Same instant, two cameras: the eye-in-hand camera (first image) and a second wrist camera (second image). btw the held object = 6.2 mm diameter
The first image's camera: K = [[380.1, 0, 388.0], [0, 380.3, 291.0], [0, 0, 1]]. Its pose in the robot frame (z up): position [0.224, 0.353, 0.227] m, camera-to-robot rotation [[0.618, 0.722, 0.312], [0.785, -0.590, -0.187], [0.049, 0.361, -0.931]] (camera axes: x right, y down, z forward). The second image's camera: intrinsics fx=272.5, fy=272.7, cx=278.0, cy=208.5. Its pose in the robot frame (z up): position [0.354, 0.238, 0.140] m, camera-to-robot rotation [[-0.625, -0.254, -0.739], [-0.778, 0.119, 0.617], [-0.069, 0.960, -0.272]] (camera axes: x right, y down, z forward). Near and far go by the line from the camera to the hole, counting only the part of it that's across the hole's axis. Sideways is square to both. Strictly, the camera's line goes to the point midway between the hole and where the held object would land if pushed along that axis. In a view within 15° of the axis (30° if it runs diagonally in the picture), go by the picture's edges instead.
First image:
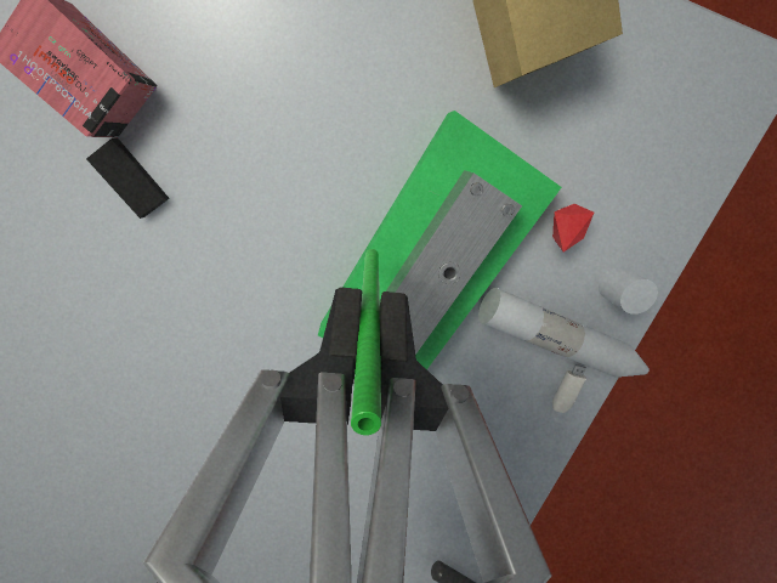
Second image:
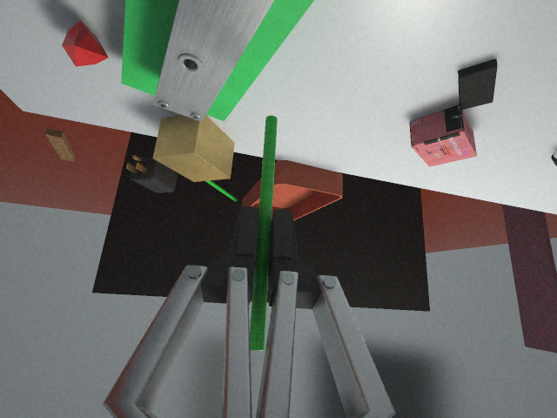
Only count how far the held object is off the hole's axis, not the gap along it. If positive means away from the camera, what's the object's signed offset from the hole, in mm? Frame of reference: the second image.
+4.4 mm
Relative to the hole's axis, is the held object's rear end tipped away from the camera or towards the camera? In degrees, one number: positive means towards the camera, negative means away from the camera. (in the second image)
2.7
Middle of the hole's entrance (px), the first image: (450, 273)
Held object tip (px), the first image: (371, 255)
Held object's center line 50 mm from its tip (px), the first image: (370, 300)
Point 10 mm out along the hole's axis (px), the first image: (454, 280)
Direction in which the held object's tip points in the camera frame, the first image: [-0.03, -0.40, 0.92]
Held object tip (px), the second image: (271, 119)
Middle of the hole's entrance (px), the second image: (190, 65)
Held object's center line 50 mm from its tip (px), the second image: (265, 209)
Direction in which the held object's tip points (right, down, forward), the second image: [0.05, -0.95, 0.31]
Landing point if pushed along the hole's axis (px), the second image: (274, 91)
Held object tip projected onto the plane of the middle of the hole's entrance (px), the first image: (371, 245)
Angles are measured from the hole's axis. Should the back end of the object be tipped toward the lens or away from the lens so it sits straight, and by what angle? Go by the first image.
Toward the lens, 1.9°
